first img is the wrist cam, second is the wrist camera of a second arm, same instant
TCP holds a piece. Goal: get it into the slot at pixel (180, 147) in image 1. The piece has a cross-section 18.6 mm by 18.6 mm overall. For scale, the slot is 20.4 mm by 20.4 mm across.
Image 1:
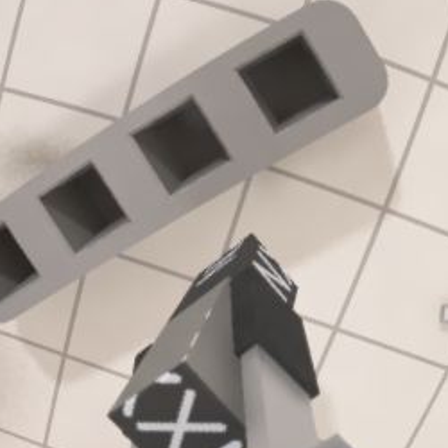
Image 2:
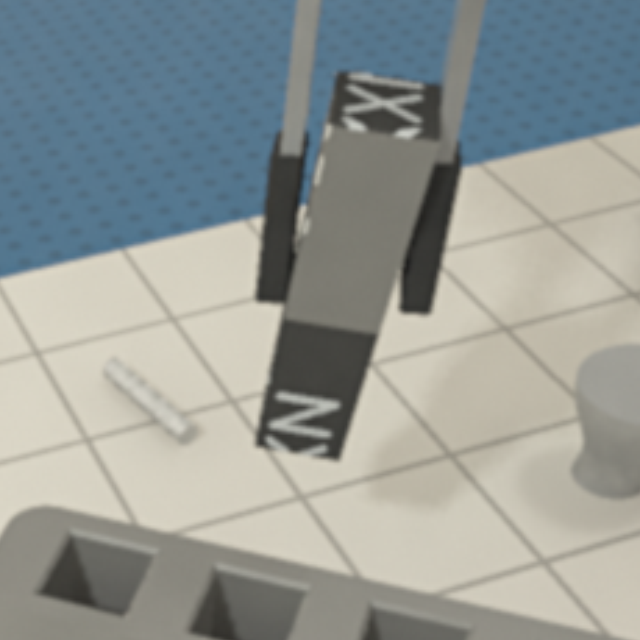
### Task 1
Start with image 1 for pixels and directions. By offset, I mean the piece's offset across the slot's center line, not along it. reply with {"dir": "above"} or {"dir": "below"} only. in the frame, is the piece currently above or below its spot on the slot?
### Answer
{"dir": "below"}
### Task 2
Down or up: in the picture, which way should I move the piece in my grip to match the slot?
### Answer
up
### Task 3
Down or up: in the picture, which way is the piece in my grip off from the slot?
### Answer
down
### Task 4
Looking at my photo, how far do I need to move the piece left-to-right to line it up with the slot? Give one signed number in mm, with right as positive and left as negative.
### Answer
-21.0 mm
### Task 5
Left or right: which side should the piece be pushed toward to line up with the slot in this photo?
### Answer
left
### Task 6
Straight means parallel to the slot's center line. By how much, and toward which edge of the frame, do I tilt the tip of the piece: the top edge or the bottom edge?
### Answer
3° toward the bottom edge
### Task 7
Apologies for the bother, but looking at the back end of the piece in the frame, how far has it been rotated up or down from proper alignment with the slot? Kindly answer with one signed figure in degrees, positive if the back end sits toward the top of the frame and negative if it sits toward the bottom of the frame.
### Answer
-3°
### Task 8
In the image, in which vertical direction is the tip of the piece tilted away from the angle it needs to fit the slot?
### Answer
Up
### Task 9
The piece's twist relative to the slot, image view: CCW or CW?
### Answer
CCW
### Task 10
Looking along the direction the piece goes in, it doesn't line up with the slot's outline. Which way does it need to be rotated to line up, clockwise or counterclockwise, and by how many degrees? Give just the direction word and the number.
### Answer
clockwise 10
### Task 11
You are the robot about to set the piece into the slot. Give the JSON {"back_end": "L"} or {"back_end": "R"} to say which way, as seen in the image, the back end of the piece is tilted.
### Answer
{"back_end": "L"}
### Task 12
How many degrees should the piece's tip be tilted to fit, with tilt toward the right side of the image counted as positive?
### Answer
-5°
